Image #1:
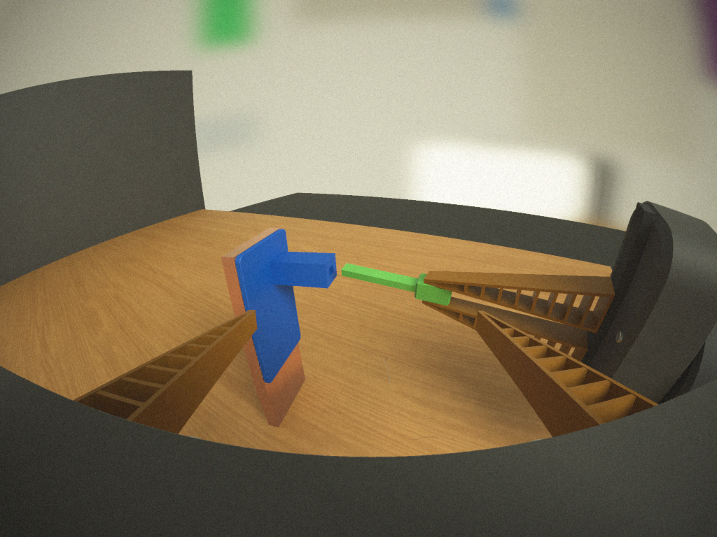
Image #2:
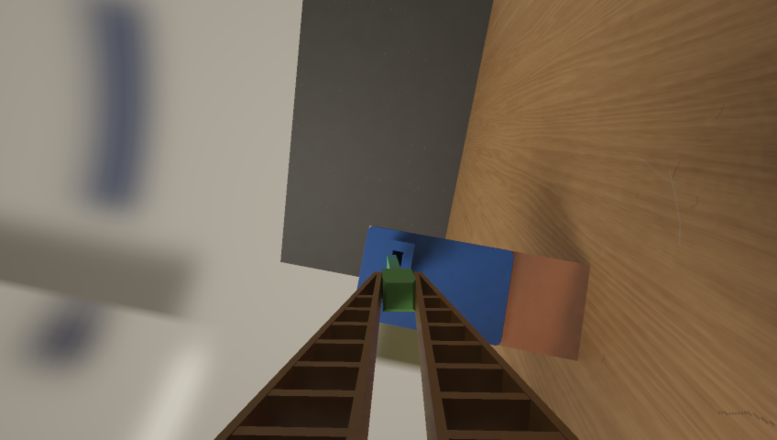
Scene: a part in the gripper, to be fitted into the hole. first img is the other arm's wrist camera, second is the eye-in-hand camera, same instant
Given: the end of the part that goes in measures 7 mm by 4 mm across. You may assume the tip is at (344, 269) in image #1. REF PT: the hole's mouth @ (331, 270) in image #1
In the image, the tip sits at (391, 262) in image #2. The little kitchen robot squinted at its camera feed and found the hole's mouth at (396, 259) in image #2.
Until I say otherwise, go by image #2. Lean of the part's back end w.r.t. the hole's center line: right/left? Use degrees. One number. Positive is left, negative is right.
-4.9

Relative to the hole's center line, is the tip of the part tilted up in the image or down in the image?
up

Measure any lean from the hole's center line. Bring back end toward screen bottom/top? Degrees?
Toward screen top, 8.7°

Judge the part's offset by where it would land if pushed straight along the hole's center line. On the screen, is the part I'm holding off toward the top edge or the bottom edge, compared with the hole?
bottom

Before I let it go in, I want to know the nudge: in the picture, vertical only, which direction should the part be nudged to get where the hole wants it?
Up

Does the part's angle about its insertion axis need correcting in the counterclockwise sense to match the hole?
No.

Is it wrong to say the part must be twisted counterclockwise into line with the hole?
Yes
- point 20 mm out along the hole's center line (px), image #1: (365, 272)
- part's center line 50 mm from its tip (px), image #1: (433, 288)
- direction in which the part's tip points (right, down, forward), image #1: [-0.93, -0.20, 0.31]
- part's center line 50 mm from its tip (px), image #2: (397, 288)
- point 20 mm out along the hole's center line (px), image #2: (395, 259)
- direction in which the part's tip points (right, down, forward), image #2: [-0.03, -0.05, 1.00]
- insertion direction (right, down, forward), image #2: [0.05, 0.10, 0.99]
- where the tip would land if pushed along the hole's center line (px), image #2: (392, 262)
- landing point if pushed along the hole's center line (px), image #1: (330, 268)

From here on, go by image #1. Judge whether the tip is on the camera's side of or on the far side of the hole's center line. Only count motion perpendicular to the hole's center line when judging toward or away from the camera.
camera's side

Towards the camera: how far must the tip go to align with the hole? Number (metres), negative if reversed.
-0.0025
